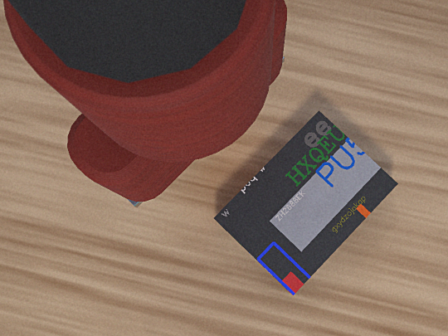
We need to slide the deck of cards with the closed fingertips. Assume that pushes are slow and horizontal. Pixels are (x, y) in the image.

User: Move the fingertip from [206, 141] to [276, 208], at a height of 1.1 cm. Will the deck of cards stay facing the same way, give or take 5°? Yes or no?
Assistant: No
